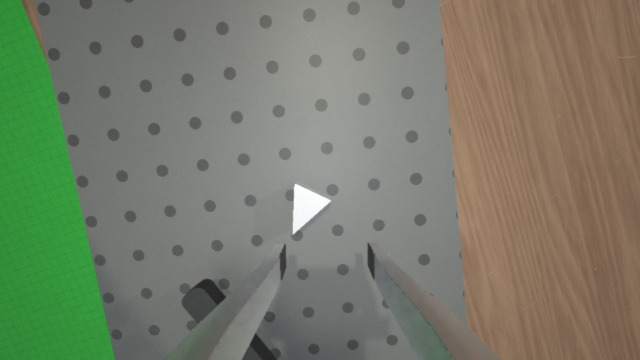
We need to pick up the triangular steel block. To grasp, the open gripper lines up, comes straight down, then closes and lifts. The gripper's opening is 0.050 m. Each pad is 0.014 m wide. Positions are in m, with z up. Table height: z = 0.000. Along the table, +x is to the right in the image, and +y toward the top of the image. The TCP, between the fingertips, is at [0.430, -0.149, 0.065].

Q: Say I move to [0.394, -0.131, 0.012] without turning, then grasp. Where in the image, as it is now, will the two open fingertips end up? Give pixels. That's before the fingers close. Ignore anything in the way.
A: [251, 207] and [312, 206]

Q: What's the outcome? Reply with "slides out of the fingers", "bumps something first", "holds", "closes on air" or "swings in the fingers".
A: bumps something first

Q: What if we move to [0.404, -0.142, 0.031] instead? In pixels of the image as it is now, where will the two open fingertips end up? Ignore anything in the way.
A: [258, 228] and [324, 226]

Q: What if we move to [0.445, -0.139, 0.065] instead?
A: [309, 239] and [391, 237]

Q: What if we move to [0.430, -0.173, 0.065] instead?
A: [286, 292] and [366, 291]

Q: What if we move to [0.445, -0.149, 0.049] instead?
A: [311, 246] and [385, 245]

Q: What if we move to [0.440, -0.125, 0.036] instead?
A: [305, 206] and [374, 205]

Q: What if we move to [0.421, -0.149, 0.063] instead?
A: [271, 254] and [351, 252]

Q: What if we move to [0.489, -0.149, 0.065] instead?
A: [380, 256] and [463, 254]

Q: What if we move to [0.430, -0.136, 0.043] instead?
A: [290, 224] and [362, 223]
